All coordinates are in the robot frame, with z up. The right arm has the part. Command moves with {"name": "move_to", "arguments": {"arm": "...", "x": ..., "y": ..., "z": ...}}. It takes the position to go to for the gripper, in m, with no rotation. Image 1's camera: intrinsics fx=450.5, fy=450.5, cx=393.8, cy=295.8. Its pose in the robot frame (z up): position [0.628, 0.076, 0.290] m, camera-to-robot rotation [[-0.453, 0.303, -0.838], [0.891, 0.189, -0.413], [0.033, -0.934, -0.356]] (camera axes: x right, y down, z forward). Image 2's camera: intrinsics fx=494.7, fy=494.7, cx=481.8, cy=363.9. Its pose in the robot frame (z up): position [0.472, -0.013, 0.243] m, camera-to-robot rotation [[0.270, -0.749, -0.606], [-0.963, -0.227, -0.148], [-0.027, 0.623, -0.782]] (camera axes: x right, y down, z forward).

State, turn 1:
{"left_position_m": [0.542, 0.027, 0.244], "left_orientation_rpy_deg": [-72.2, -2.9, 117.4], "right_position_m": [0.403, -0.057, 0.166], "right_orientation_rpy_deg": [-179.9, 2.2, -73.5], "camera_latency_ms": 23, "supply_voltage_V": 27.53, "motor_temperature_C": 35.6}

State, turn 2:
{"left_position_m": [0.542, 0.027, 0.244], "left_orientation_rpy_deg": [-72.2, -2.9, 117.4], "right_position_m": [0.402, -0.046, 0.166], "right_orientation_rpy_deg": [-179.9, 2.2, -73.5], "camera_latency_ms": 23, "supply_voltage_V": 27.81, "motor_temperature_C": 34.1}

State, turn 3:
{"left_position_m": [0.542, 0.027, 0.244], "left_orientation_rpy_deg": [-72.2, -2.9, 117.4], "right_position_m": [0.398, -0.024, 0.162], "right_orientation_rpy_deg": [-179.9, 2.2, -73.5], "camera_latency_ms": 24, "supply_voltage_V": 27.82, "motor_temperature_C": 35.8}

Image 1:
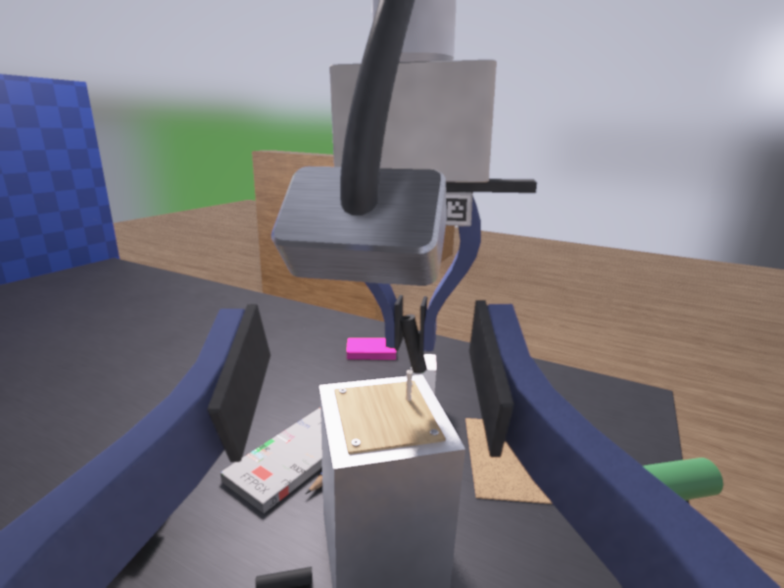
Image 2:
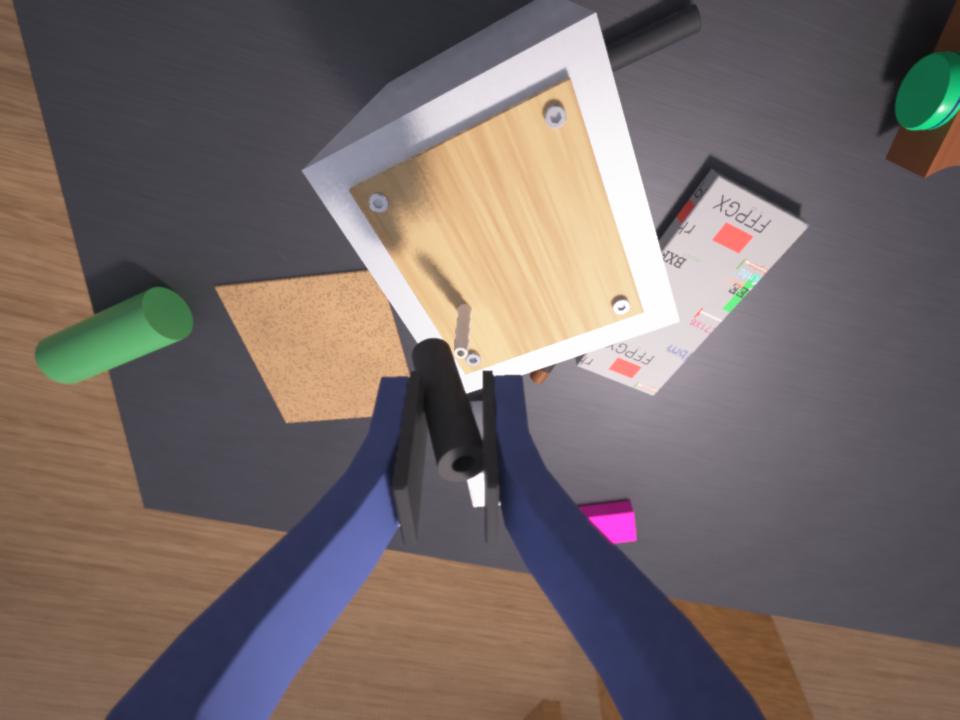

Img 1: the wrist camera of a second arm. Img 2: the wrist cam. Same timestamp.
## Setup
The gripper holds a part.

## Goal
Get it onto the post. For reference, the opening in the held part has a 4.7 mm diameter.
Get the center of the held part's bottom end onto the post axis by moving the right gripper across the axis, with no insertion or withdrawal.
{"name": "move_to", "arguments": {"arm": "right", "x": 0.397, "y": -0.031, "z": 0.162}}
